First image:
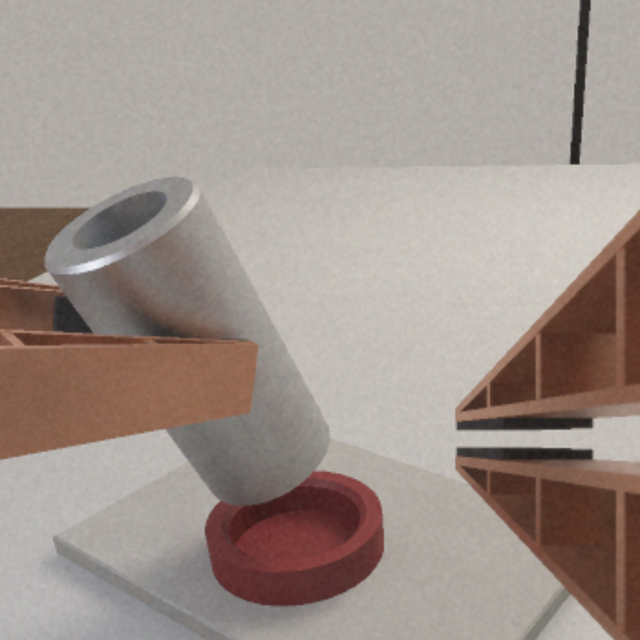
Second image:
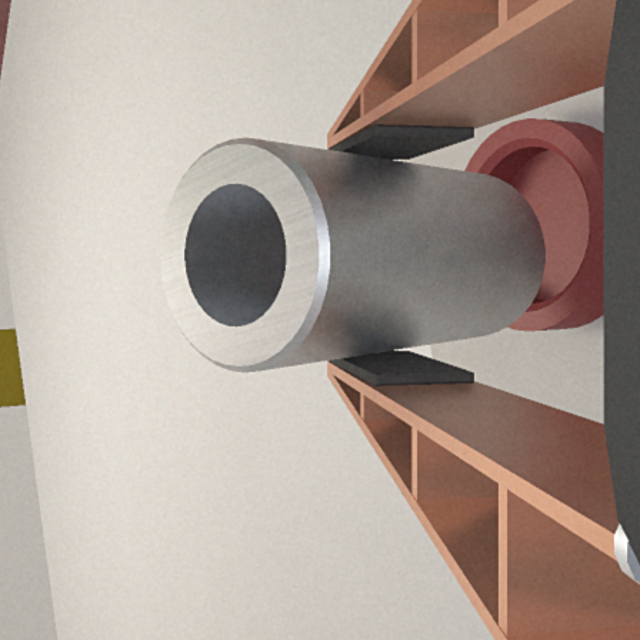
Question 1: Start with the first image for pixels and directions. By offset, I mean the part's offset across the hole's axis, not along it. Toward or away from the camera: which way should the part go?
Toward the camera
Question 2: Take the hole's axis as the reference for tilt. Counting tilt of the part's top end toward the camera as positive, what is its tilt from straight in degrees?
10.4°
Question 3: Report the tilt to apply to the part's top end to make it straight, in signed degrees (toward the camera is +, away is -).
-10.4°
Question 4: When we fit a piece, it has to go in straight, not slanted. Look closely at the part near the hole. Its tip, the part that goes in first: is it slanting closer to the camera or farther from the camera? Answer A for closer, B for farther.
B
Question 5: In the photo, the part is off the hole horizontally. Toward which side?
The left side
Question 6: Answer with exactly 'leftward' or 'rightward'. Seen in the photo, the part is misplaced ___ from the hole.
leftward
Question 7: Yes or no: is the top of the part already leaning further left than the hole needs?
yes
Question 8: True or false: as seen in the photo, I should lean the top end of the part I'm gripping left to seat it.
False
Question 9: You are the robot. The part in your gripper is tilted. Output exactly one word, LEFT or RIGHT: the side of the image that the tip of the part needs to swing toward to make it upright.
LEFT
